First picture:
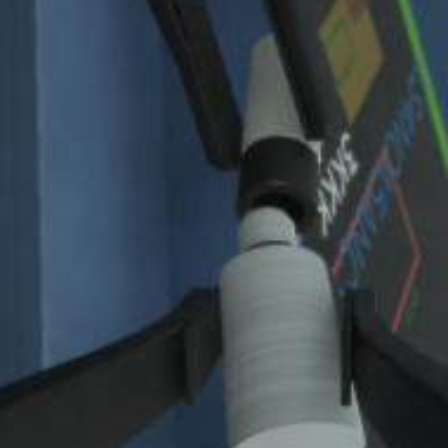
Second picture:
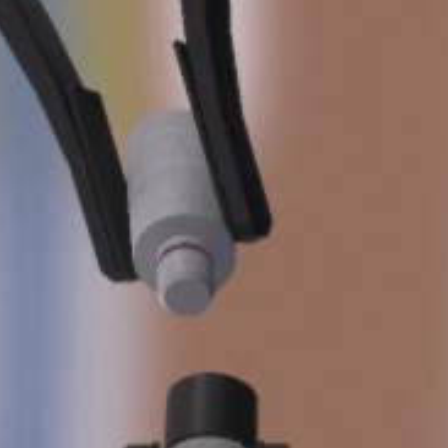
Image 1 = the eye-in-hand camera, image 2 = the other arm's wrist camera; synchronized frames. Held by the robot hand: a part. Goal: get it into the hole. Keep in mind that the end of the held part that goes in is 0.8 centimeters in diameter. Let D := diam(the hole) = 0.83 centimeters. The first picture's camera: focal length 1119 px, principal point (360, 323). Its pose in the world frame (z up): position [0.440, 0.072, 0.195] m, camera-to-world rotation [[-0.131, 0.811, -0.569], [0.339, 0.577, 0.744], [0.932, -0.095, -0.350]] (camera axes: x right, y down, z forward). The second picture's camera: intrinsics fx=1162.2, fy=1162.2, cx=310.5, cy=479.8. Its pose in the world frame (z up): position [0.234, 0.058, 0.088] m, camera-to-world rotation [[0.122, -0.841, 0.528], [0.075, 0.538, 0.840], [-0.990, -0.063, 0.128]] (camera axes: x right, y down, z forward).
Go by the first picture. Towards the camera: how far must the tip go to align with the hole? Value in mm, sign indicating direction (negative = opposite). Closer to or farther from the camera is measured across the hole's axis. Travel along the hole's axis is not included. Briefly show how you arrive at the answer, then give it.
The first picture: tip at (264, 221), hole at (277, 212)
The second picture: tip at (187, 297), hole at (212, 398)
Let g be the gap along the axis, d the offset away from the first picture's camera, and s the offset to the right in the first picture
s ≈ -1.7 mm
In the first picture it looks 1.5 mm out along the axis: 0.73 g + 0.68 d = 1.5
In the second picture it looks 13.9 mm out along the axis: 0.8 g - 0.48 d - 0.35 s = 13.9
Solving: g = 10.9 mm, d = -9.5 mm
Answer: -9.5

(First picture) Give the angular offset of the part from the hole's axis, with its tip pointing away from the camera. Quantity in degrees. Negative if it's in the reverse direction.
-7

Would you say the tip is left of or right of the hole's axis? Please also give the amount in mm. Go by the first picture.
1.7 mm left

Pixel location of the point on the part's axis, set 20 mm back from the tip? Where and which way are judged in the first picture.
(282, 342)

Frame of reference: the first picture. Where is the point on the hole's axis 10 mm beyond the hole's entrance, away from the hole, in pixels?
(273, 260)

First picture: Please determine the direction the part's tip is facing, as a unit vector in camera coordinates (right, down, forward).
[-0.16, -0.86, 0.49]

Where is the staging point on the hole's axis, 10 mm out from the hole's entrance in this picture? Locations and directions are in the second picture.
(215, 343)

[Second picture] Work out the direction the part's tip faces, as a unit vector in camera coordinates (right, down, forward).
[0.11, 0.72, -0.68]

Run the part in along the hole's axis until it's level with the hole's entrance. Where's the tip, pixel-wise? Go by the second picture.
(183, 359)

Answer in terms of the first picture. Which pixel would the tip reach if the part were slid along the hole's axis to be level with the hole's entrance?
(269, 167)

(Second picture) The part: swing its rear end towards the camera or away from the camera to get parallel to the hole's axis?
towards

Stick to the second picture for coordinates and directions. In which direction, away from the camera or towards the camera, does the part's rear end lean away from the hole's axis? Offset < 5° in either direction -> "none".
away

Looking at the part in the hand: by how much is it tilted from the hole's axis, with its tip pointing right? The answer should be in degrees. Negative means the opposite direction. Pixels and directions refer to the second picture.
4

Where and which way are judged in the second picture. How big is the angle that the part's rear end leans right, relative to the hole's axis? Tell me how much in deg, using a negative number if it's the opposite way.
-4
